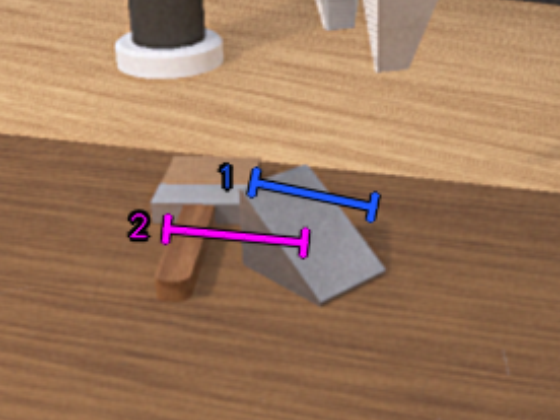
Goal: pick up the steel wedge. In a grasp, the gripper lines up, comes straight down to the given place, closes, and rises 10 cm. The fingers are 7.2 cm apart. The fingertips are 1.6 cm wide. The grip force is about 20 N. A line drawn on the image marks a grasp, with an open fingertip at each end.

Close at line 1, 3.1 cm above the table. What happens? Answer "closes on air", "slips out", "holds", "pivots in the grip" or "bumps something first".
slips out
